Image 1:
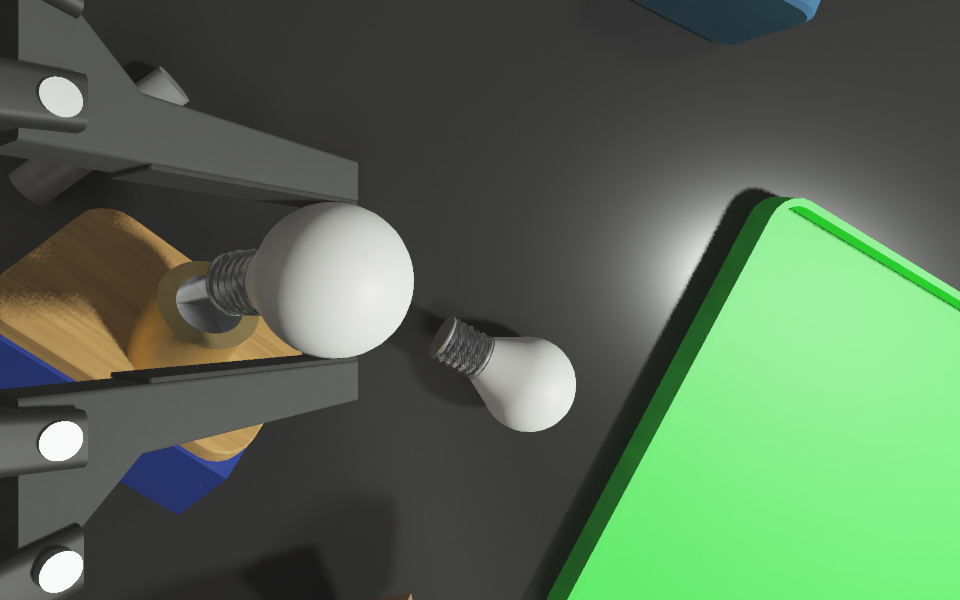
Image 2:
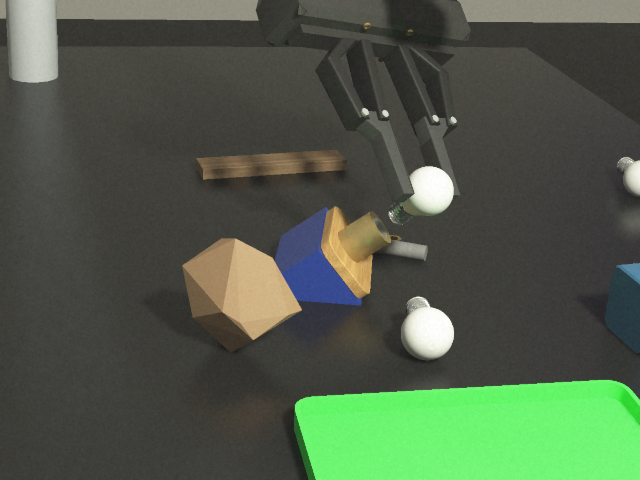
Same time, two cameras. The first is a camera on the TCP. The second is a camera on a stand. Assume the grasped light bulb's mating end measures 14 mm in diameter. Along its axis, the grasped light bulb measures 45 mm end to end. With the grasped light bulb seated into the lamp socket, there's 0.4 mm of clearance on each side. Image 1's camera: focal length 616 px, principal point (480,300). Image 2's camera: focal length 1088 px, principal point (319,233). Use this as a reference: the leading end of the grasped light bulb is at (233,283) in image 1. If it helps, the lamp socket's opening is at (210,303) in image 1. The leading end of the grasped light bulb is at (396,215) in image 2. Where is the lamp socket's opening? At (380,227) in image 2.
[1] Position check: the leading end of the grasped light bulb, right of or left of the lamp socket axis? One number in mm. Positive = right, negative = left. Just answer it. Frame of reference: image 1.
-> 1.0

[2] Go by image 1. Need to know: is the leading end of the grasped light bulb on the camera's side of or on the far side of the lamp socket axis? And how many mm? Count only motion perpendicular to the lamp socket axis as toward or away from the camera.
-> camera's side, 1.1 mm

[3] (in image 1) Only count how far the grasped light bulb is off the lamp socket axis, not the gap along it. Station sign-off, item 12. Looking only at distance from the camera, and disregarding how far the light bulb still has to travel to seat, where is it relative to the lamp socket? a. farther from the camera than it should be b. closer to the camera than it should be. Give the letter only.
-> b

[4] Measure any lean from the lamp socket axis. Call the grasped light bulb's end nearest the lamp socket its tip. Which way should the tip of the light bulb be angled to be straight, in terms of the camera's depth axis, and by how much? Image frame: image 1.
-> Toward the camera, 15°

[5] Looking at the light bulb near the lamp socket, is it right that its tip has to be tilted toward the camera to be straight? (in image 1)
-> Yes
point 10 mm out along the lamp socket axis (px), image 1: (228,282)
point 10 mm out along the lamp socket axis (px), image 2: (394,218)
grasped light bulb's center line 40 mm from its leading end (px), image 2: (438,183)
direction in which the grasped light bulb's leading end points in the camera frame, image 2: [-0.55, 0.44, 0.71]
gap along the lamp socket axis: 12.4 mm
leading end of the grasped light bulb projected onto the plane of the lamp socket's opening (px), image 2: (379,226)
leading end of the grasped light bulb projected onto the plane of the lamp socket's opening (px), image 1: (212,309)
